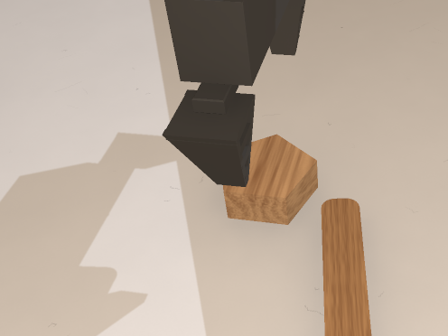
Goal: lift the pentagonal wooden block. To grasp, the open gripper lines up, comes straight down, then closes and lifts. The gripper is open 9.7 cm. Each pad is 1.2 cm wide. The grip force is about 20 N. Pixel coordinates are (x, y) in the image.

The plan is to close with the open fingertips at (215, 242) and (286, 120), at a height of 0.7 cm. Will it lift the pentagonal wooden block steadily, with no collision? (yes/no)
yes
